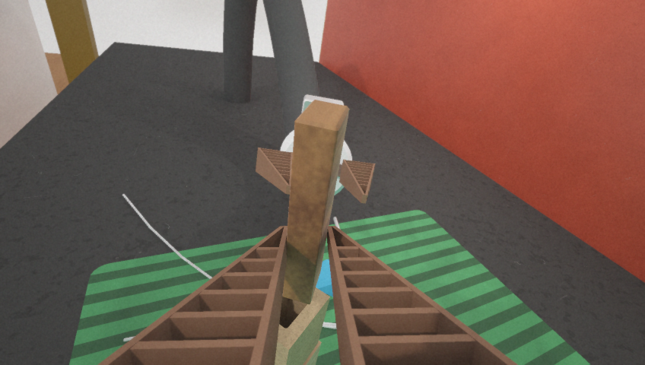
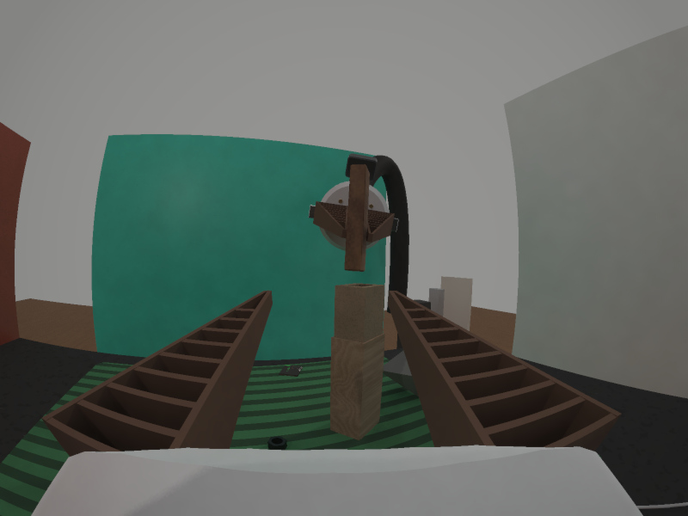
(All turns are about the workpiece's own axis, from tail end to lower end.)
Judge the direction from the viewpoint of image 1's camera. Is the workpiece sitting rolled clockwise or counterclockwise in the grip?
Clockwise
